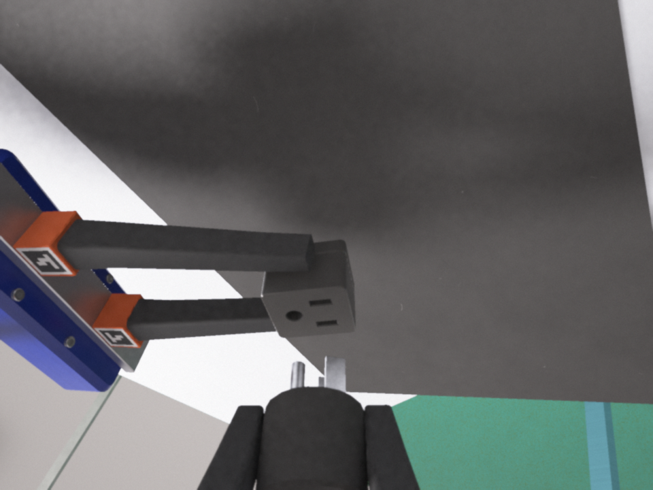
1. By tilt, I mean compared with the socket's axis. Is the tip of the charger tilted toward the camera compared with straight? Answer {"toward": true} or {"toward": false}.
{"toward": false}
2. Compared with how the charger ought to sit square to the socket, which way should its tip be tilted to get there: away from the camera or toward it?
Toward it
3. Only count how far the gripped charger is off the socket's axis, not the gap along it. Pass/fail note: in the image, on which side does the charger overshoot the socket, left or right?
Right
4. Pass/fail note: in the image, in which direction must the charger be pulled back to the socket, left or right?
Left
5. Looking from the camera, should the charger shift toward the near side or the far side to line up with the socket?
Near side
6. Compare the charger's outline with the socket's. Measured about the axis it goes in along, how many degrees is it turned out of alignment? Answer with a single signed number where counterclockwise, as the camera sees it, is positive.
-22 degrees
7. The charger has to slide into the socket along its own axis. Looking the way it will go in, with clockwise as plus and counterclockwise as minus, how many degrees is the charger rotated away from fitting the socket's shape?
+22°
